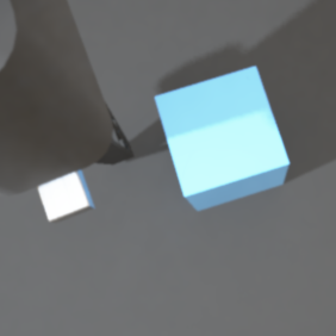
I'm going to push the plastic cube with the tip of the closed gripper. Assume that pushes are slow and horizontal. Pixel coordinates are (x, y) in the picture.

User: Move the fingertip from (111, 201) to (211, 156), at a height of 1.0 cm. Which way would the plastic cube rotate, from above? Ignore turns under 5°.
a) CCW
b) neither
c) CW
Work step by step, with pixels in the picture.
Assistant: In the picture, it goes mostly right.
The center of mass is at (224, 144). Projected to the push's height, it's at (226, 151).
The push's line passes through the center of mass.
Pushing right, through the center of mass, slides it with almost no turn.
Answer: b
